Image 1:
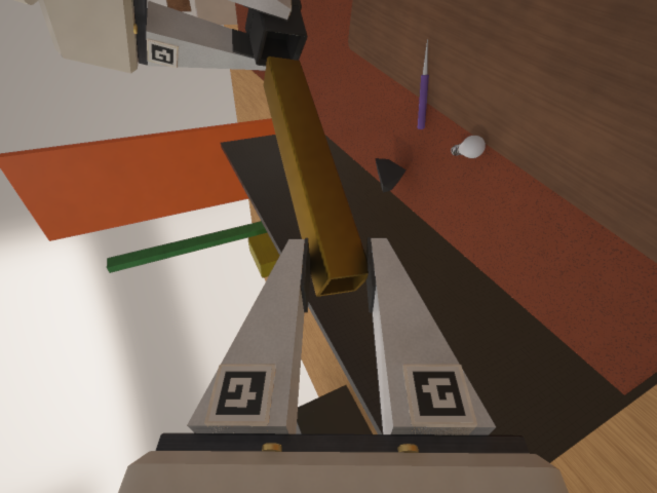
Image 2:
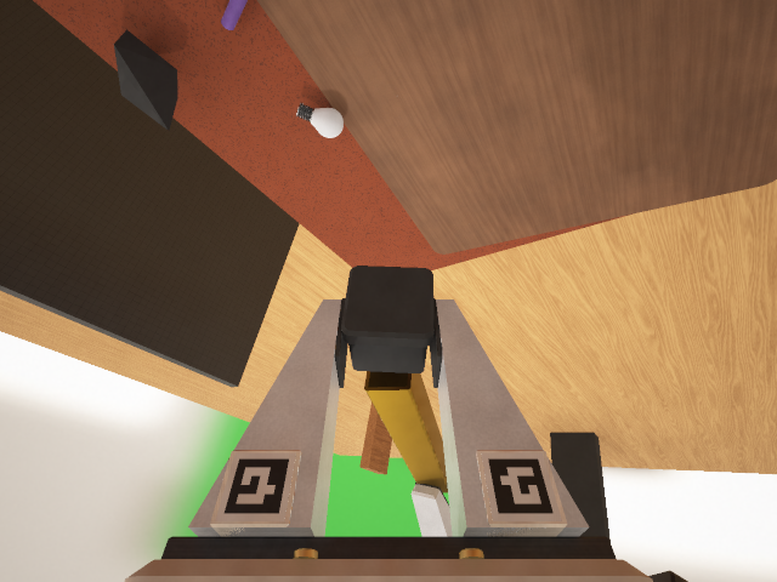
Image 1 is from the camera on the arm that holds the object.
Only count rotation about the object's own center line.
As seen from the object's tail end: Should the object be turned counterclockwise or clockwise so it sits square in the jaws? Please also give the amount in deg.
Counterclockwise, 19°
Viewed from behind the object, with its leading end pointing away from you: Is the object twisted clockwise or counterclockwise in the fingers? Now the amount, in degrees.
Clockwise, 19°
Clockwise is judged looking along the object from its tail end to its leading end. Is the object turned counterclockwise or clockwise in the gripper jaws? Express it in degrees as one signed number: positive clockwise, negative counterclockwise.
19
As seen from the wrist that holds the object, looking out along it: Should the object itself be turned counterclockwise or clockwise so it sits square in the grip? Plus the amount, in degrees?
Counterclockwise, 19°
